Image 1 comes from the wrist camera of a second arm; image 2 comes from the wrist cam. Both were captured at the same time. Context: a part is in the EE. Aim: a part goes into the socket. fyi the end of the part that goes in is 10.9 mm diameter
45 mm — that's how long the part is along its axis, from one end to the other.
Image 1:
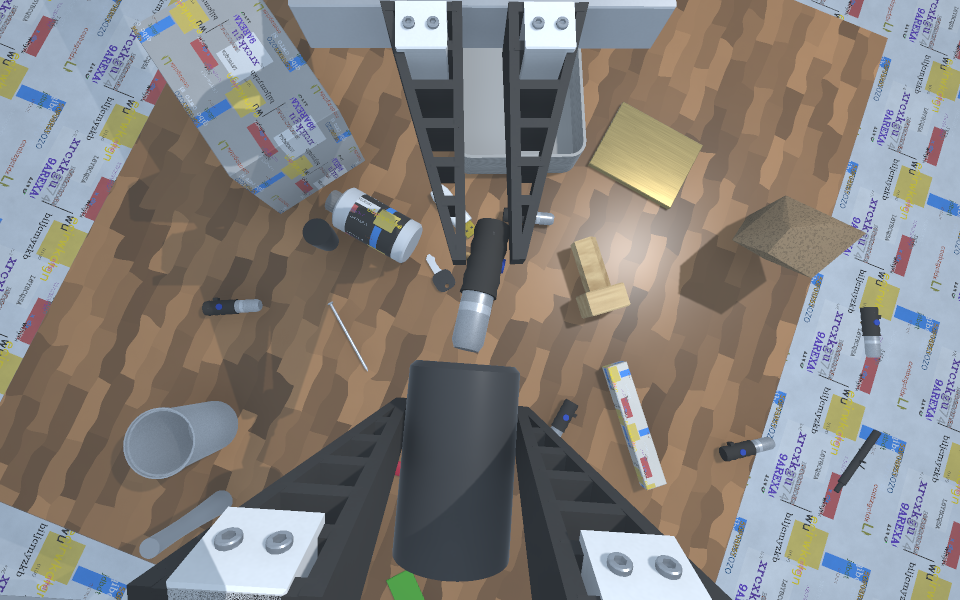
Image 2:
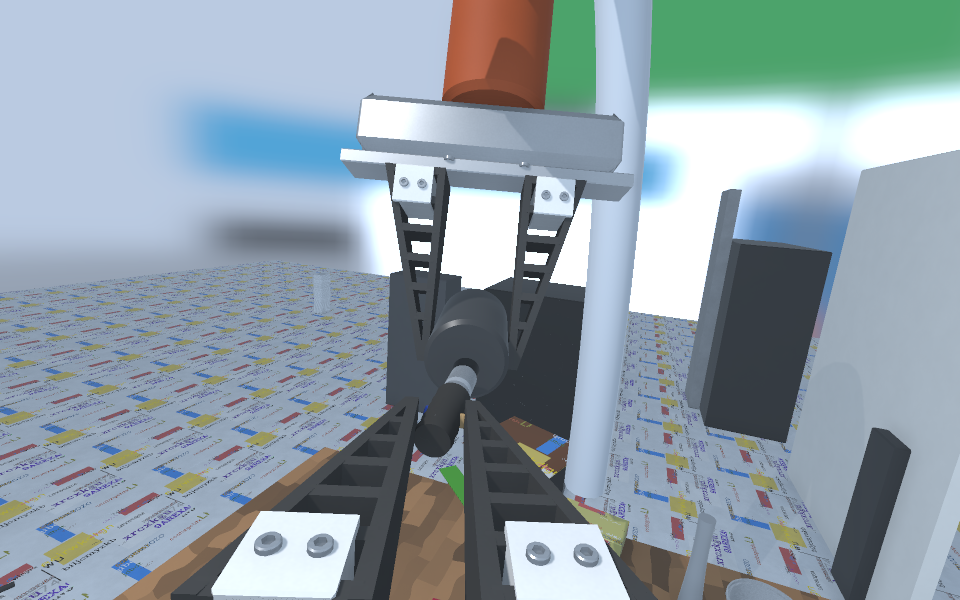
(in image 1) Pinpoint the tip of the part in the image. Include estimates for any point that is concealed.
[465, 349]
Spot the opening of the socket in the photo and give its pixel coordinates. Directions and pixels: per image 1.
[464, 363]
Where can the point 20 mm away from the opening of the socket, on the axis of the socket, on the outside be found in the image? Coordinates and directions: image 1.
[469, 304]
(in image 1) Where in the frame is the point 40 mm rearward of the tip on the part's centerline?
[490, 239]
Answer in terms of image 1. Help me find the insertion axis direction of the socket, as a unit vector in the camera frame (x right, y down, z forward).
[-0.07, 0.99, -0.14]
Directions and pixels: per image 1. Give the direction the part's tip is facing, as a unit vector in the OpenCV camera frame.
[-0.21, 0.95, -0.21]
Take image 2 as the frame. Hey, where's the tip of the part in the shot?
[464, 374]
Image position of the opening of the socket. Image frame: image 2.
[465, 370]
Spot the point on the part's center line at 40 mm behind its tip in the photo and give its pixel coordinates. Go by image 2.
[436, 431]
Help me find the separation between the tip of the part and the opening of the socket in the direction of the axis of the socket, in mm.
5 mm
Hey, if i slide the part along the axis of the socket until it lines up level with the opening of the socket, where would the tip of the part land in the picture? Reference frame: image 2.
[465, 370]
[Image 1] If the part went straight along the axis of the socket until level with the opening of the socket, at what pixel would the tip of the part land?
[464, 363]
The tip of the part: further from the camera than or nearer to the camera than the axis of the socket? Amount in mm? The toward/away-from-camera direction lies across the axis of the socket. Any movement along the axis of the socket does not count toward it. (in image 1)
0 mm
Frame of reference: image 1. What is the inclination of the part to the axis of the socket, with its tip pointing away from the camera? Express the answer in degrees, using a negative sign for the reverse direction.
-3.8
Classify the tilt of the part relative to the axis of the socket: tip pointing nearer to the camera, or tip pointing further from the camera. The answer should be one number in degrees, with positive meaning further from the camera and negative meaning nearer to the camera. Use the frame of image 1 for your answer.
-3.8
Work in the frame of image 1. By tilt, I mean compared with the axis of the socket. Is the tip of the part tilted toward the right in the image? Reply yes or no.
no
